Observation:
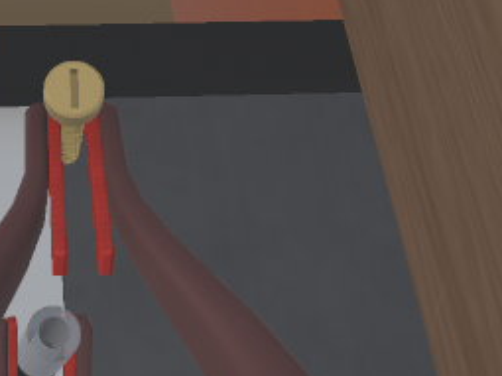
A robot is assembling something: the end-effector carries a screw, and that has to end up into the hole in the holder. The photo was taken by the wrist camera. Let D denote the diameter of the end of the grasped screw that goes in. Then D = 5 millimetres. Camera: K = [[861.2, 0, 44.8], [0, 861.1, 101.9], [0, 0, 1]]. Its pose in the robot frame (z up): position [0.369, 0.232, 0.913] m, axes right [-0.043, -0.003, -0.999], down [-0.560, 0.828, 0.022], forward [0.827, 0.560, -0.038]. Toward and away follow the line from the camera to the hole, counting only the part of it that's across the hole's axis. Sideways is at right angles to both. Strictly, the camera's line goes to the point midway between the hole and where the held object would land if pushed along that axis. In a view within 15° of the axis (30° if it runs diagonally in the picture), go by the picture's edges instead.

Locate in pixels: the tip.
(66, 152)
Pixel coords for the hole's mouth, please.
(54, 332)
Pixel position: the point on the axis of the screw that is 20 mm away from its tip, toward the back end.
(70, 119)
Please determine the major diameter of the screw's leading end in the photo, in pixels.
25
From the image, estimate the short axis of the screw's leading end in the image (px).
24
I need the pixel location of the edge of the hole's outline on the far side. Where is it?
(60, 318)
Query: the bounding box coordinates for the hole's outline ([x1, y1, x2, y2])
[38, 316, 70, 348]
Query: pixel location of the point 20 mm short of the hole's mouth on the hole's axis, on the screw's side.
(69, 309)
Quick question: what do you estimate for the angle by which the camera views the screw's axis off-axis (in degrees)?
16.3
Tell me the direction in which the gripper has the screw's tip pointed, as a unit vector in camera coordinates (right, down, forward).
[-0.01, 0.33, 0.94]
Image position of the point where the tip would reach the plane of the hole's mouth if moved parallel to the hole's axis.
(58, 173)
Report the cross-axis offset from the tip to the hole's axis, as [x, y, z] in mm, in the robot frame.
[-27.9, 16.0, 2.2]
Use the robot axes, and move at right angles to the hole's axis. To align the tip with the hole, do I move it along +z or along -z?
+z
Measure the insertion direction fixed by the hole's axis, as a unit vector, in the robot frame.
[0.50, 0.86, 0.10]
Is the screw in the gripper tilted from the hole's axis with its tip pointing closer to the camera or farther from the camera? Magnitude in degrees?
8.6° farther
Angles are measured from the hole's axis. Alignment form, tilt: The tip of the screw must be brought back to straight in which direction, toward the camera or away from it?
The tip must be brought back 8.6° toward the camera.
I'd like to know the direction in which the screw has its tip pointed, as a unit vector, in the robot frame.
[0.59, 0.80, -0.02]
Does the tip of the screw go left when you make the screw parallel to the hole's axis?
Yes
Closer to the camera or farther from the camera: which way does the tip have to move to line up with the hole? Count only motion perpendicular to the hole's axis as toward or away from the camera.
Closer
